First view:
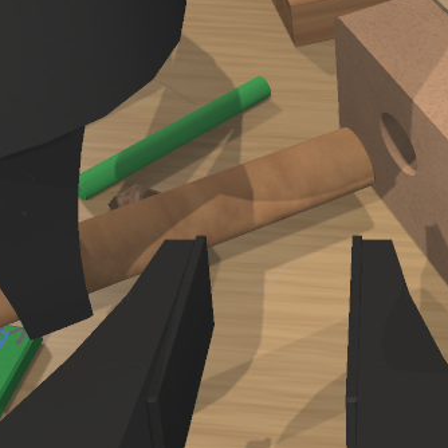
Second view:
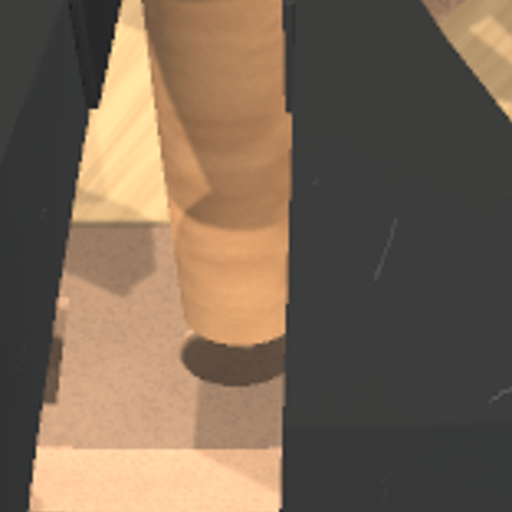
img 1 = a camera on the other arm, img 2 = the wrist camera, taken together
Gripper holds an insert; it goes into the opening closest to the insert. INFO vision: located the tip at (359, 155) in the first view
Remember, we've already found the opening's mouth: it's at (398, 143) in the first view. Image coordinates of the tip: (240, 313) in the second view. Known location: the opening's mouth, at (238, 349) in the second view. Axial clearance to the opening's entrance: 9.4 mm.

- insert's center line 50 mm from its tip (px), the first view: (145, 234)
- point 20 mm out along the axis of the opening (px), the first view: (318, 173)
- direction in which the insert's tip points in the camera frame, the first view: [0.88, -0.35, 0.32]
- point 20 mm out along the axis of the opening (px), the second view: (230, 270)
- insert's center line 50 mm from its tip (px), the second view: (220, 55)
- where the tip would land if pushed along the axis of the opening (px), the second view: (243, 349)
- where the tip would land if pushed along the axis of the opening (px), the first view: (396, 141)
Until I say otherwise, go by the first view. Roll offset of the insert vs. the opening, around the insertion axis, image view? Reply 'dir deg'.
cw 3
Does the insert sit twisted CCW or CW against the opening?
It sits twisted 3° CW.
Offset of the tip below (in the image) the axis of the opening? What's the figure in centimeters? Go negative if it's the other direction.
-0.1
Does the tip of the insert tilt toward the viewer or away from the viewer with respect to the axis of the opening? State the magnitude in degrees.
0°
